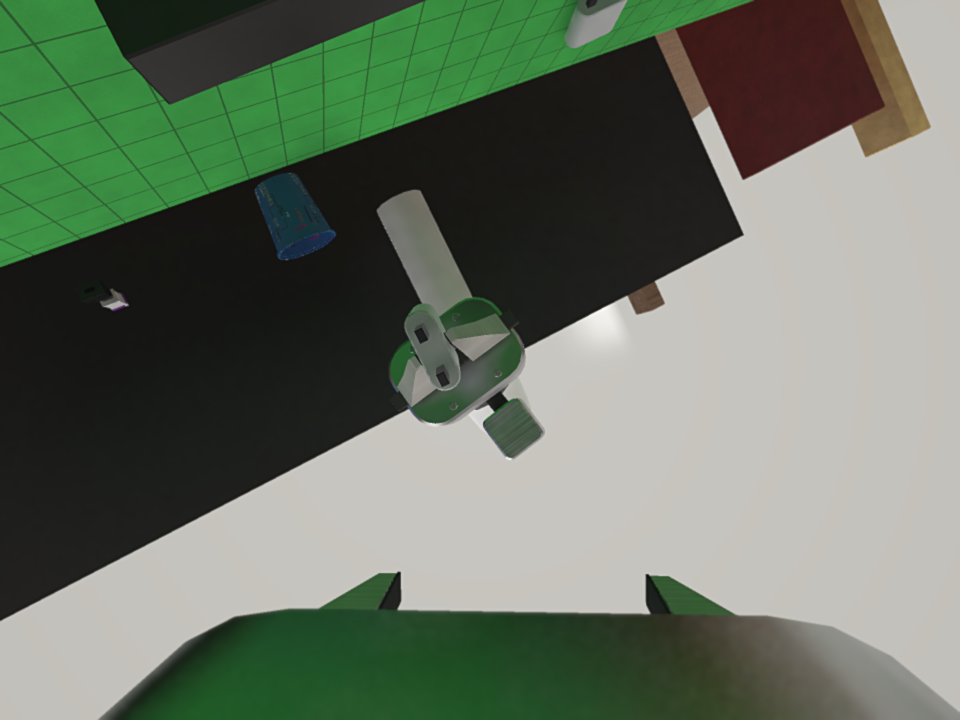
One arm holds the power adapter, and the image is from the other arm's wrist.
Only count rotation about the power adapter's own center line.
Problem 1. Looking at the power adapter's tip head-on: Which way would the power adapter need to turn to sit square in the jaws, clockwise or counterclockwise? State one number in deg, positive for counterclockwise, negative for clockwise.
11
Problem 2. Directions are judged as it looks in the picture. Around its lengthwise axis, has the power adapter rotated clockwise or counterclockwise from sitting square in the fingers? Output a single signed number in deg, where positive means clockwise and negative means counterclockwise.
11
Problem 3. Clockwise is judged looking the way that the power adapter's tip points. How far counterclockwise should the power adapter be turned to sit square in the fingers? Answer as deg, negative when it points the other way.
-11
